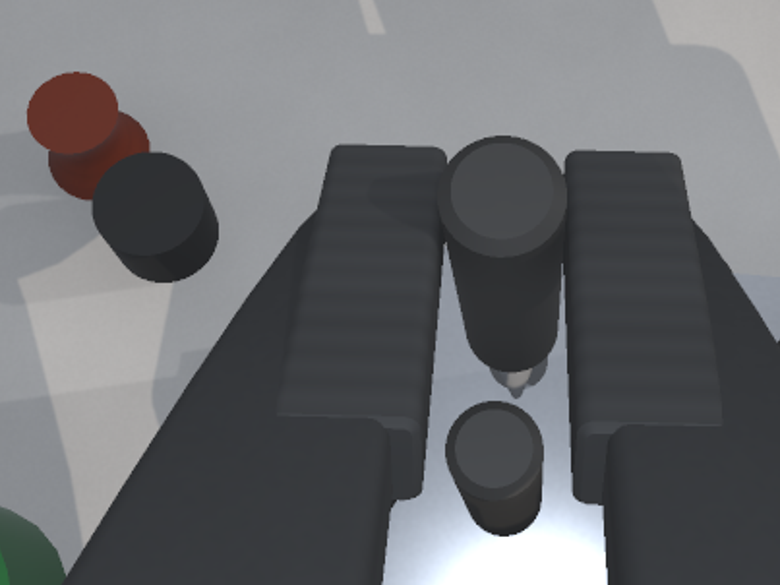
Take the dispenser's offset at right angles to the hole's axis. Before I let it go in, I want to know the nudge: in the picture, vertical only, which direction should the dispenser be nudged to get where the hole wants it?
Up

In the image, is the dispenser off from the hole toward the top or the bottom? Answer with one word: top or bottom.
bottom
